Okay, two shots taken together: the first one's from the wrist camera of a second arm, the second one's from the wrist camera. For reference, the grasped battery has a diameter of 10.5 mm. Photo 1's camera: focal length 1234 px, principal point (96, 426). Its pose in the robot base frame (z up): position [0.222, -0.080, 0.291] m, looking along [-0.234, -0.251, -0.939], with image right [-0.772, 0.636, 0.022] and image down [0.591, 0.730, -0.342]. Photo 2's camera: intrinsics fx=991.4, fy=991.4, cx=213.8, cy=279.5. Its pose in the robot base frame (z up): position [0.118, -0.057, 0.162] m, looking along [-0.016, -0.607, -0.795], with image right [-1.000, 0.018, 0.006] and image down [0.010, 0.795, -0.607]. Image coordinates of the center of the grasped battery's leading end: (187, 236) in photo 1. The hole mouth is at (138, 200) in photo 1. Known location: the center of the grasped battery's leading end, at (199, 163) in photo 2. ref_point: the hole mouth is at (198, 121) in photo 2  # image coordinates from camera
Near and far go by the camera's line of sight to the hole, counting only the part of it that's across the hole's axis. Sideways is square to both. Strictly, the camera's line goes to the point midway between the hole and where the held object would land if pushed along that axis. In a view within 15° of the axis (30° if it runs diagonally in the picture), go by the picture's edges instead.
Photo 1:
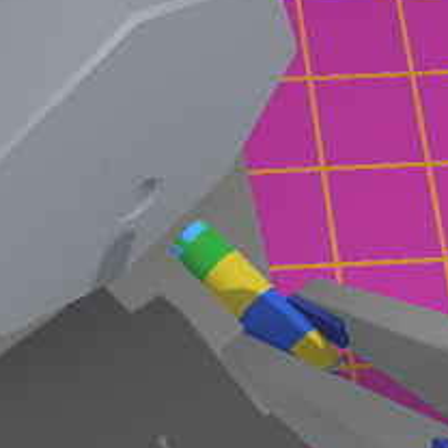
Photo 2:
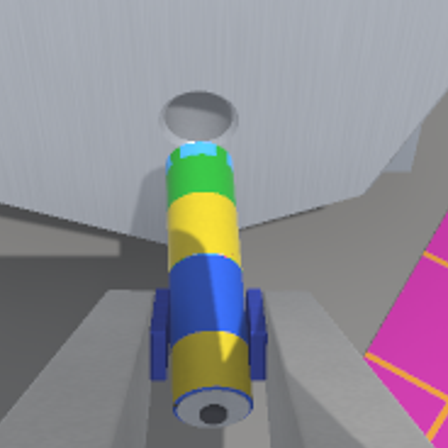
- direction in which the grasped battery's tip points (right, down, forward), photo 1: [-0.66, -0.71, 0.24]
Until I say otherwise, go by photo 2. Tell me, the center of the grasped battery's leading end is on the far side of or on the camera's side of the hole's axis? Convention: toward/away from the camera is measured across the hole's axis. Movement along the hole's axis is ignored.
camera's side
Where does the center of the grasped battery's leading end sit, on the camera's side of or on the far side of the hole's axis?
camera's side
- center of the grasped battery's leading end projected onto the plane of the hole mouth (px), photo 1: (140, 185)
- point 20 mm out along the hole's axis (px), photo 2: (199, 209)
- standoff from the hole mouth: 16.2 mm
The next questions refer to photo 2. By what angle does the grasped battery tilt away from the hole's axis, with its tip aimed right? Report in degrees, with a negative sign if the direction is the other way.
-2
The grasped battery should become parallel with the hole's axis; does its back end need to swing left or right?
left
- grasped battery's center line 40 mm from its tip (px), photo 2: (211, 383)
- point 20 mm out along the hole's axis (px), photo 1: (196, 261)
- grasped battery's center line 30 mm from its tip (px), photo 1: (282, 330)
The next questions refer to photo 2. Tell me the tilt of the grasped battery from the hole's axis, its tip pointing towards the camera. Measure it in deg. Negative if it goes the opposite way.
0
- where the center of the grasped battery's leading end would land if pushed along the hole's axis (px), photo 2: (198, 93)
